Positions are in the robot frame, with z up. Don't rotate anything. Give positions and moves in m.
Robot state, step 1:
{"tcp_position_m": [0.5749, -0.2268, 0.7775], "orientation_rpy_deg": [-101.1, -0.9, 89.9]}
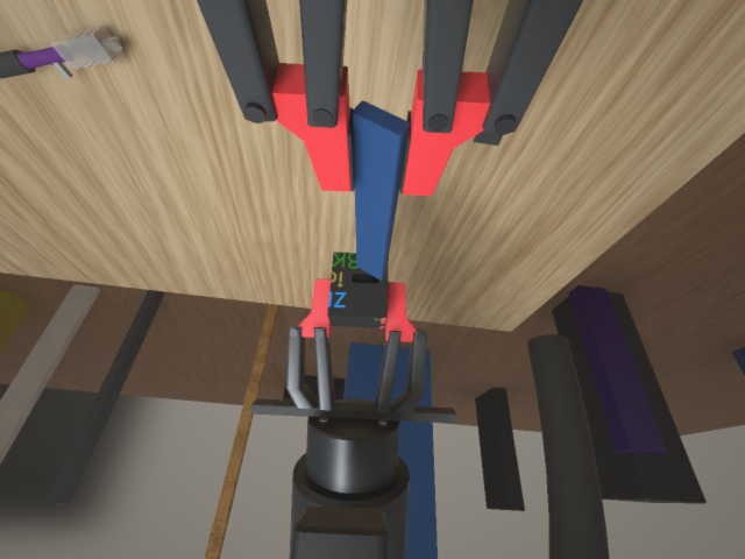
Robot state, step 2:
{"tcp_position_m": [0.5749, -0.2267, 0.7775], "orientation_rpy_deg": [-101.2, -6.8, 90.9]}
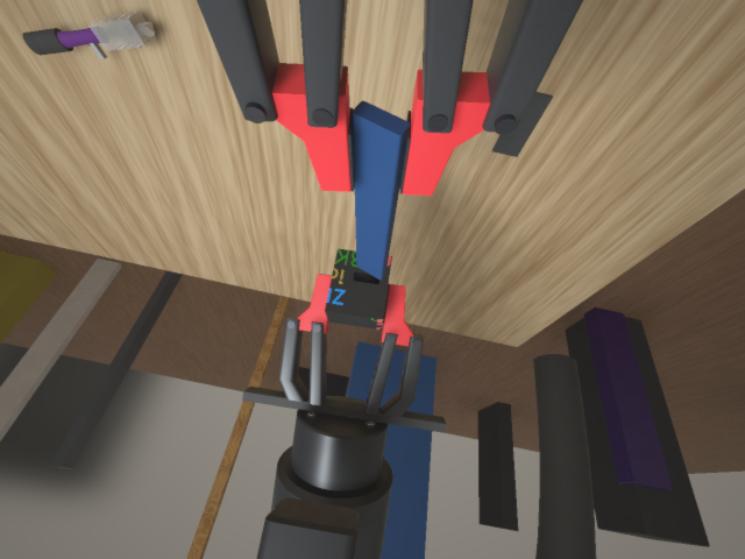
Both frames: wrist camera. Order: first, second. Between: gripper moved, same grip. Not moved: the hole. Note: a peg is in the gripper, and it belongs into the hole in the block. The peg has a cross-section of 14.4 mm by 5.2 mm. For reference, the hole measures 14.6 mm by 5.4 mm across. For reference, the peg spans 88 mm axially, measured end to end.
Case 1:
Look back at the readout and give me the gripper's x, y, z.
[0.5749, -0.2267, 0.7775]
